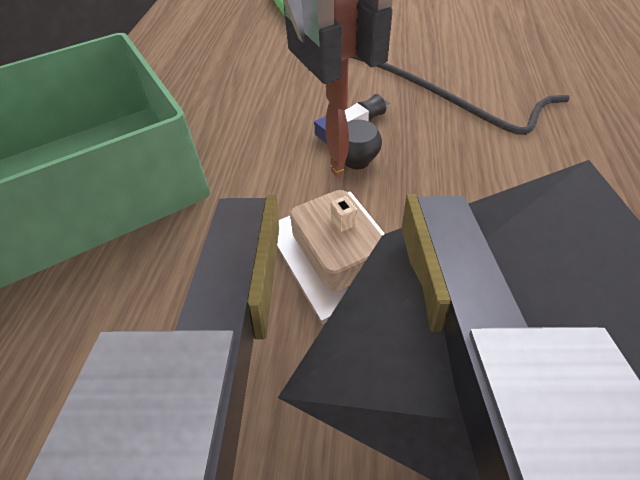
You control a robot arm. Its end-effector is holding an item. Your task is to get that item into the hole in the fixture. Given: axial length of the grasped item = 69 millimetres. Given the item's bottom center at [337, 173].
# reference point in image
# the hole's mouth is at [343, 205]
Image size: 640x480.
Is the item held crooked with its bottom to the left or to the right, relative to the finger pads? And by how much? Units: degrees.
0 degrees

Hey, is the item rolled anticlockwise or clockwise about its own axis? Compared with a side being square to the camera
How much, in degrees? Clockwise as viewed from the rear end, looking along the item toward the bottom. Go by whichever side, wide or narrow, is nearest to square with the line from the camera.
Hard to tell from this view: probably between 12 degrees anticlockwise and 41 degrees anticlockwise. I'd look again from closer, or from another side.

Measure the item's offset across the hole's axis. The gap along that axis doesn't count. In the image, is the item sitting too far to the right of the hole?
No

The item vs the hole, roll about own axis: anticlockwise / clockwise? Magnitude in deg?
Hard to tell from this view: probably between 24 degrees clockwise and 5 degrees anticlockwise. A closer look or another angle would help.

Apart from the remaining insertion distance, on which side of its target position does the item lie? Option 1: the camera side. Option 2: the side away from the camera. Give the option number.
2

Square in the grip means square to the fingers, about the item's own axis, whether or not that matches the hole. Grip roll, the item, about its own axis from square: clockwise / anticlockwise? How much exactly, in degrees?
Can't tell exactly from this view: probably between 9 degrees clockwise and 20 degrees anticlockwise. A closer look or another angle would help.

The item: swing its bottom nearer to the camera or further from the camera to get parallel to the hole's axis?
Nearer

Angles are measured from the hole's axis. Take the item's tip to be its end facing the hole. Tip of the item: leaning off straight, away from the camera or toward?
Away

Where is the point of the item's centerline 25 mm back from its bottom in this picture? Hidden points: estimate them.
[336, 123]

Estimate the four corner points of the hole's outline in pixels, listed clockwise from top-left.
[337, 202], [344, 200], [350, 207], [342, 210]

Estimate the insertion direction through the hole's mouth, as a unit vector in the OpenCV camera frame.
[0.04, 0.62, 0.78]

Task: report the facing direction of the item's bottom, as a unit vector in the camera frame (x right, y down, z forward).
[0.04, 0.59, 0.81]

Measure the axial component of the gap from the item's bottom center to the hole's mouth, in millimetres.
14.8

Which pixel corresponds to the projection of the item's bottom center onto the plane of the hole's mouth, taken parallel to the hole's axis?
[337, 199]

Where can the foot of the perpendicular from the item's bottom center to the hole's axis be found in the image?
[343, 179]
